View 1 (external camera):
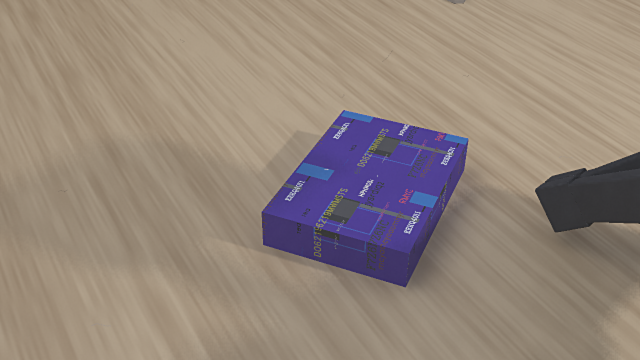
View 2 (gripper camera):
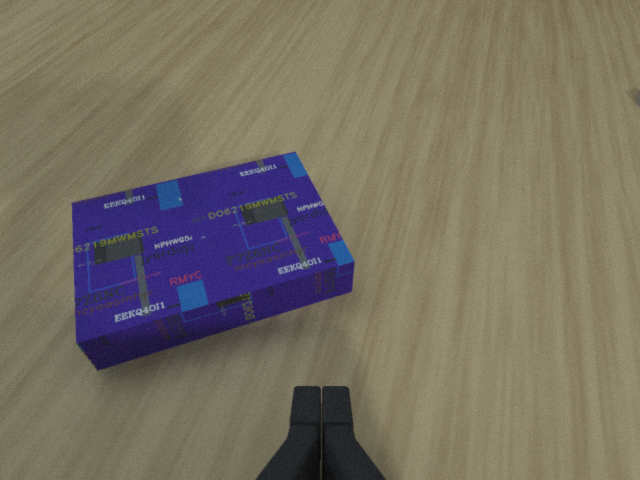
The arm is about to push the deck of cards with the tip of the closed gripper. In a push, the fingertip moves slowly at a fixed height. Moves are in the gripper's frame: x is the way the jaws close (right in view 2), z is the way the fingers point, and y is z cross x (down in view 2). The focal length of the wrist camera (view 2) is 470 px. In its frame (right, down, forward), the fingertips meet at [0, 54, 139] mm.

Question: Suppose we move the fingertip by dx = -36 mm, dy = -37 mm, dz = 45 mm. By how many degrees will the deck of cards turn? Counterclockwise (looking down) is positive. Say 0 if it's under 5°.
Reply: 0
